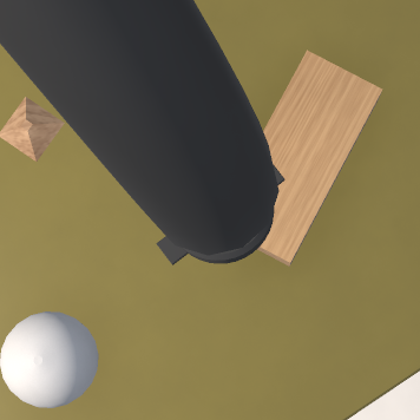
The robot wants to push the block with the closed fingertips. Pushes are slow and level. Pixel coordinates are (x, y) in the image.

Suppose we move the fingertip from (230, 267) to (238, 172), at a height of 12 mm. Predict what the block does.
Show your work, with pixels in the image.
In the image, it goes mostly up.
The center of mass is at (298, 159).
The push's line passes left of the center of mass.
Pushing up, left of the center of mass, turns it clockwise.
Answer: It slides, and turns clockwise by about 25° (seen from above).
